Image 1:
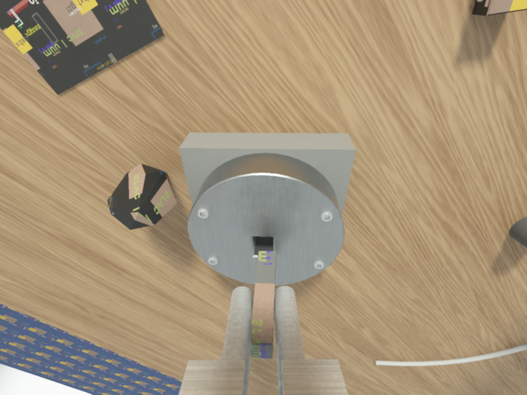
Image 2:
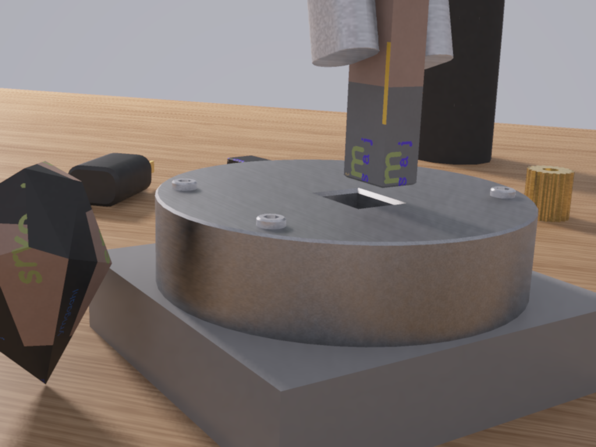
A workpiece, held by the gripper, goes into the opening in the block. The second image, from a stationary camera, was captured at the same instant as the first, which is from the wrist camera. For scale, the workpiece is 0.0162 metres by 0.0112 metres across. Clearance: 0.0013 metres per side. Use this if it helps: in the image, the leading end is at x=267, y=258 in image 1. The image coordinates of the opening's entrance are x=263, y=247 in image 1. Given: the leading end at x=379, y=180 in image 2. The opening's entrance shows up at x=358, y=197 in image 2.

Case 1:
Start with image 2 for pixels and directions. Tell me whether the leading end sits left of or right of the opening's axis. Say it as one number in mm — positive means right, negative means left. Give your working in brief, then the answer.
Leading end at x=379, y=180, opening at x=358, y=197
Gap along the axis ≈ 5.3 mm
Pushed straight in, it lands at x=378, y=200
Its miss has a component of 20.1 px right
Scale that way ≈ 3.8 px/mm
Offset = 20.1 / 3.8 = 5.3 mm
Answer: 5.3
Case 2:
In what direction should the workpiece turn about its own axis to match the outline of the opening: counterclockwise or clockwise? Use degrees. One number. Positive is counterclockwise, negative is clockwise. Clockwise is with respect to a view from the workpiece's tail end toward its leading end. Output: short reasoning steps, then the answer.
Across its leading end, its midline runs from x=364, y=182 to x=394, y=179
Matched to the opening, that would run from x=364, y=182 to x=394, y=179
So it's rolled about 0°
Answer: 0
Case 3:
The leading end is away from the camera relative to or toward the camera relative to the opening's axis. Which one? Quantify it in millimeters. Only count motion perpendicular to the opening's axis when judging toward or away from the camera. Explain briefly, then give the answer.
Image 2: leading end at x=379, y=180, opening at x=358, y=197
Image 1: leading end at x=267, y=258, opening at x=263, y=247
Let g be the gap along the axis, d the offset away from image 2's camera, and s the offset to the right in image 2
s ≈ 5.3 mm
In image 2 it looks 4.7 mm out along the axis: 0.98 g + 0.21 d = 4.7
In image 1 it looks 7.0 mm out along the axis: 0.74 g - 0.55 d + 0.38 s = 7.0
Solving: g = 5.2 mm, d = -2.0 mm
Answer: Toward, 2.0 mm
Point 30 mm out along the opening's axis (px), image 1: x=260, y=285
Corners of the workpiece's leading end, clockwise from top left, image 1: x=259, y=250, x=274, y=251, x=274, y=265, x=260, y=265
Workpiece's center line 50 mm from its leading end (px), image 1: x=262, y=333
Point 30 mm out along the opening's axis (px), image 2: x=364, y=83
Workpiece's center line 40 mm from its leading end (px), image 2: x=388, y=23
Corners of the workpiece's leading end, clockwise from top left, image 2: x=346, y=177, x=376, y=174, x=412, y=184, x=382, y=188
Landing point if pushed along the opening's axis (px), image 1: x=267, y=252
